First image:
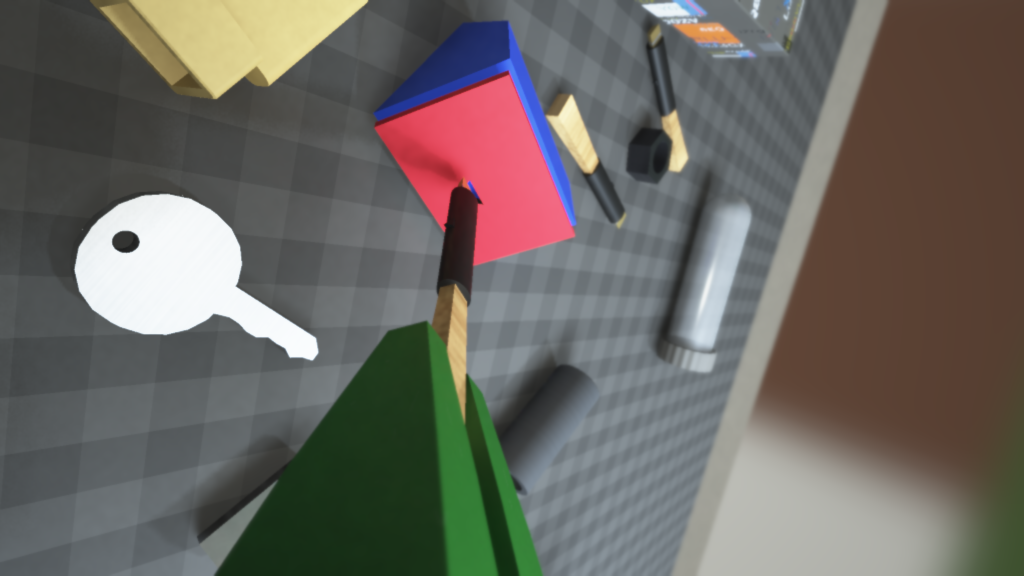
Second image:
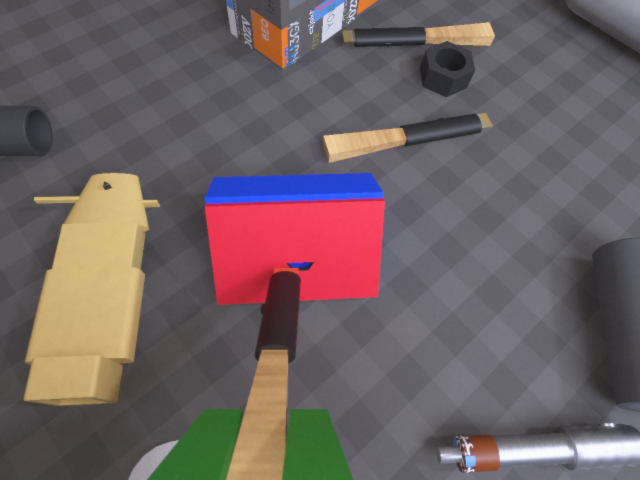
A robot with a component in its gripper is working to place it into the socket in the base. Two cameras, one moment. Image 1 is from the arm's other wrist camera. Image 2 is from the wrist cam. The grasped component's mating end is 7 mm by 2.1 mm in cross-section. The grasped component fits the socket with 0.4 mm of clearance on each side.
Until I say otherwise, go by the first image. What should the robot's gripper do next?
Tilt the component's tail end 2° to the right and 5° away from the viewer, pivoting on its tip. Shift the component 1.5 mm to the right and 3.9 mm away from the viewer. Then push it straight in.
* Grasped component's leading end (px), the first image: [465, 188]
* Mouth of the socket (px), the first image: [471, 194]
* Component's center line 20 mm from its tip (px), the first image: [459, 240]
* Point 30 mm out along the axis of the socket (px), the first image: [468, 283]
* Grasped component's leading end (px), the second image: [286, 270]
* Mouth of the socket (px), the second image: [300, 266]
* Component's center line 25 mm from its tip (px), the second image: [279, 322]
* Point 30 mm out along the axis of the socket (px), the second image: [306, 329]
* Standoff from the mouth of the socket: 2.7 mm
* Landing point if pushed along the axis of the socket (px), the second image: [286, 266]
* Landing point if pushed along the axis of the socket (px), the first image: [466, 181]
